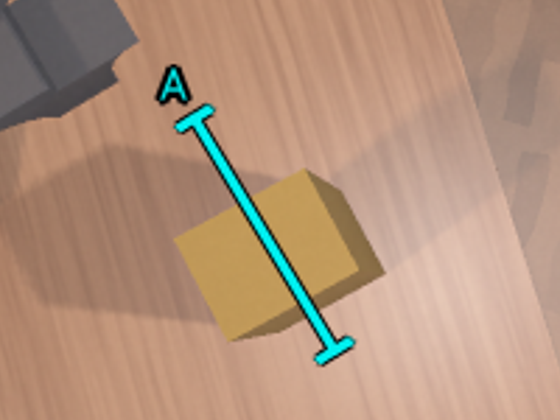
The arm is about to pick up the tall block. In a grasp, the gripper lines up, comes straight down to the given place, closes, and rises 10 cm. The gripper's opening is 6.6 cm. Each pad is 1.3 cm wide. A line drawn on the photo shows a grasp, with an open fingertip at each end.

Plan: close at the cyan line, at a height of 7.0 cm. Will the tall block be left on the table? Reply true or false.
false
